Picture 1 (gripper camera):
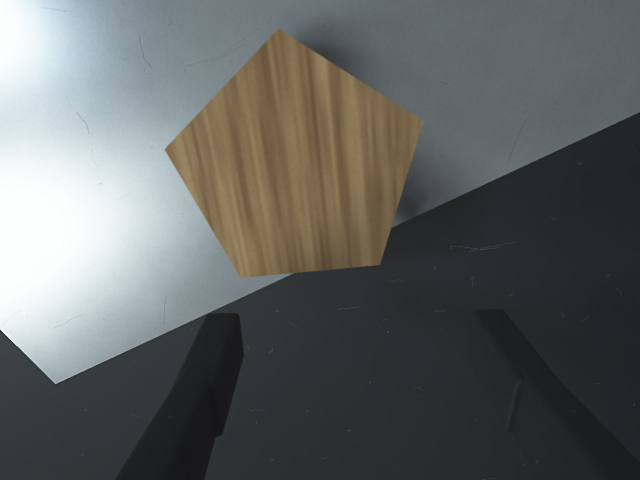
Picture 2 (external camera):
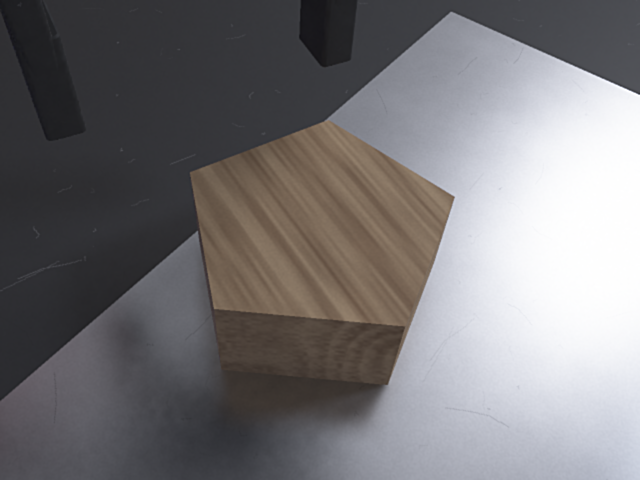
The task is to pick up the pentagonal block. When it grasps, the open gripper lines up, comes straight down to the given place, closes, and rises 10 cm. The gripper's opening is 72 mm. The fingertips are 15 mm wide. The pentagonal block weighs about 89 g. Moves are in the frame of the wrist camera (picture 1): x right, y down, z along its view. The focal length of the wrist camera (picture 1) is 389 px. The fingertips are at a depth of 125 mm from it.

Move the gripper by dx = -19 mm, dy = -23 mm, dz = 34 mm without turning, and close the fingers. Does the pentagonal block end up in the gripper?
Yes

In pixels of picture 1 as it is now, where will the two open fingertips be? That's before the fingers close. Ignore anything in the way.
(211, 257) and (388, 255)

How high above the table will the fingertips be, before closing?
15 mm
